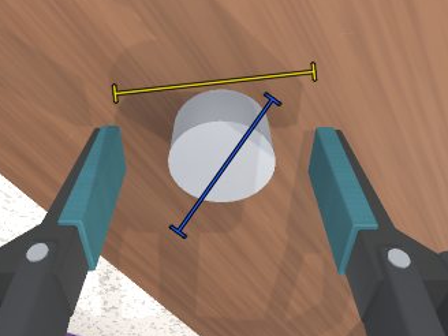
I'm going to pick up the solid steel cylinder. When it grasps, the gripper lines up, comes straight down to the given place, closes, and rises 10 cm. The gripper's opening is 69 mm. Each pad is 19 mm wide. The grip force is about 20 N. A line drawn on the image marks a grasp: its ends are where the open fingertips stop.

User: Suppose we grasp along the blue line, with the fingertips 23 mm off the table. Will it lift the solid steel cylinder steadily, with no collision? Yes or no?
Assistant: No
